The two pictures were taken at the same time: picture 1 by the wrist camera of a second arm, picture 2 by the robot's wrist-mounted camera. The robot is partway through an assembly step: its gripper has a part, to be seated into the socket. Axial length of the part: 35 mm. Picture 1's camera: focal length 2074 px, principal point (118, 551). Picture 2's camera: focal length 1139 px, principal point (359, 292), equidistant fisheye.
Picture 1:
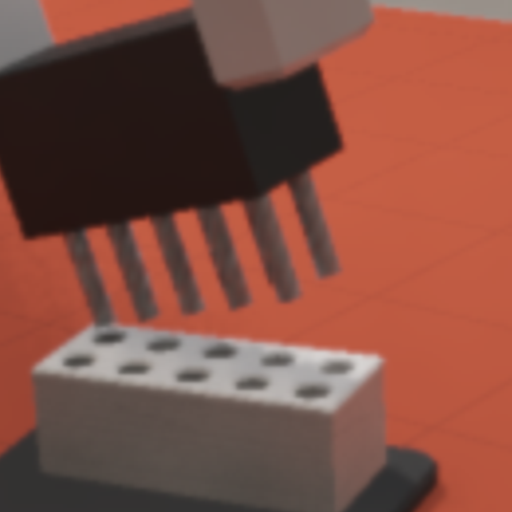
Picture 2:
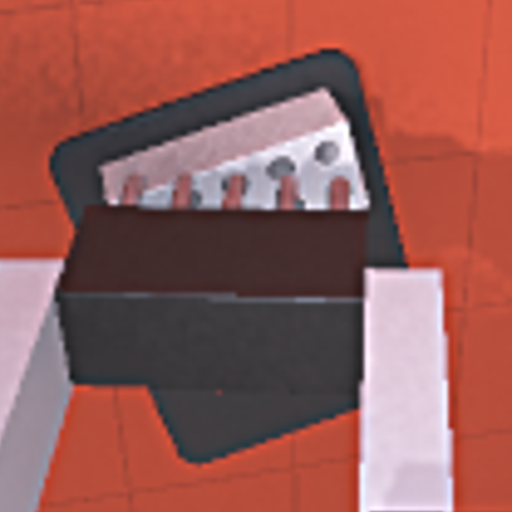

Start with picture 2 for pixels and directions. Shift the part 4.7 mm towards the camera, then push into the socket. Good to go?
Not yet. That move goes the wrong way. Swing the part's back end 17° right, pivoting on its leading end. Roll it 14° counterclockwise, as seen from its back end. Shift the part 4.7 mm away from the camera. Then push it straight in.

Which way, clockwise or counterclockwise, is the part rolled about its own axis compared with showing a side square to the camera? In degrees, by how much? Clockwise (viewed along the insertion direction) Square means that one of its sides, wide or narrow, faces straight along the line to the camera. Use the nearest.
12° counterclockwise
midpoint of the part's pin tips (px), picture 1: (214, 299)
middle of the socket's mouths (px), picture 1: (206, 362)
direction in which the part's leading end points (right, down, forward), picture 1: [0.33, 0.89, 0.30]
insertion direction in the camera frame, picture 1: [0.07, 0.89, 0.46]
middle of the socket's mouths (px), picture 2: (242, 206)
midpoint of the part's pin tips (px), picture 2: (238, 203)
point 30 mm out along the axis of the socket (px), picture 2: (282, 305)
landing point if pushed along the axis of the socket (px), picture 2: (230, 184)
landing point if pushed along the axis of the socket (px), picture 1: (216, 348)
